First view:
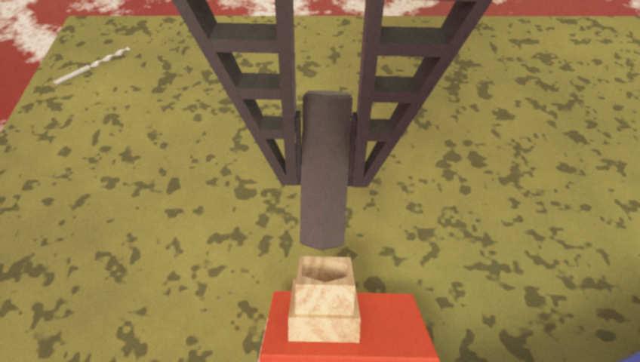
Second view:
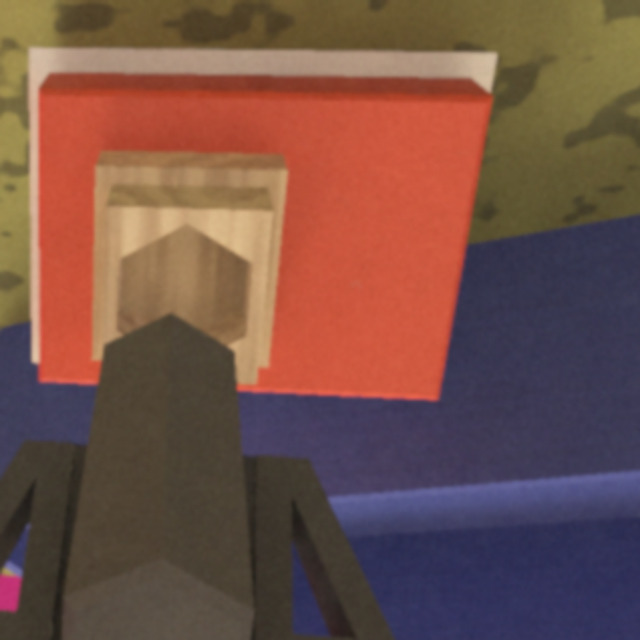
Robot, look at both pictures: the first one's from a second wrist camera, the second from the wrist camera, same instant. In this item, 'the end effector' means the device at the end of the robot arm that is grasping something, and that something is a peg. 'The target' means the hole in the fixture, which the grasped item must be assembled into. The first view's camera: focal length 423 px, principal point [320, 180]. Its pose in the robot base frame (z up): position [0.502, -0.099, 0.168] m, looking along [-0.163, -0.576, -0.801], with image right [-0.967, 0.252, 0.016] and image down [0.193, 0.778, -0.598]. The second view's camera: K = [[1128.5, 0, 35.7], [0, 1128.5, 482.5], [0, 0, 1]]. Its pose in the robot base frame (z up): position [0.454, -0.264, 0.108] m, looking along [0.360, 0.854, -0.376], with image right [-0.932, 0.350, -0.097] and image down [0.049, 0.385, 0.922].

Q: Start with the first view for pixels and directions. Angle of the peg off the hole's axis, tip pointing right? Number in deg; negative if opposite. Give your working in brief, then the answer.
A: Tip at [321, 240]
30 mm back along its center line: [325, 146]
If it were straight, that would be at [324, 145]
The difference has a component of 1.3 px right
At about 3.43 px/mm, that's 1.3 / 3.43 = 0.4 mm
Its tail end leans asin(0.4 / 30) = 1° that way, so its tip points left
Final answer: -1
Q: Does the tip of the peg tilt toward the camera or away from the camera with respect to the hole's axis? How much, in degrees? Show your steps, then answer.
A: If it were straight, the peg would be seen about 68° from end-on
It's seen about 65° from end-on
Its tail end leans 68 - 65 = 3° toward the camera, so its tip points away from the camera
Final answer: Away, 3°
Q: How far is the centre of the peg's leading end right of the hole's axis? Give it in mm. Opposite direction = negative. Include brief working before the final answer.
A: Tip at [321, 240], hole at [324, 269]
Gap along the axis ≈ 12.2 mm
Pushed straight in, it lands at [321, 276]
Its miss has a component of 3.7 px left
Scale that way ≈ 3.09 px/mm
Offset = 3.7 / 3.09 = 1.2 mm
Final answer: -1.2
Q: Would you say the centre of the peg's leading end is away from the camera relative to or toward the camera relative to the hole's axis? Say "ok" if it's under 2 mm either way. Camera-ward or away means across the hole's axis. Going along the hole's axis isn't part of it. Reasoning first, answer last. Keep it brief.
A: The first view: tip at [321, 240], hole at [324, 269]
The second view: tip at [166, 377], hole at [183, 298]
Let g be the gap along the axis, d the offset away from the first view's camera, and s the offset to the right in the first view
s ≈ -1.2 mm
In the first view it looks 8.9 mm out along the axis: 0.9 g + 0.44 d = 8.9
In the second view it looks 8.4 mm out along the axis: 0.33 g - 0.94 d + 0.02 s = 8.4
Solving: g = 12.2 mm, d = -4.7 mm
Final answer: Toward
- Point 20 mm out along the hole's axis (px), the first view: [326, 212]
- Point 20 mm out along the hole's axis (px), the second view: [179, 366]
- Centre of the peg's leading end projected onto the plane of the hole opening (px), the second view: [170, 335]
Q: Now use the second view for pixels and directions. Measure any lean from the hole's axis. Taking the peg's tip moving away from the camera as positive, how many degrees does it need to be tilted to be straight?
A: 3°
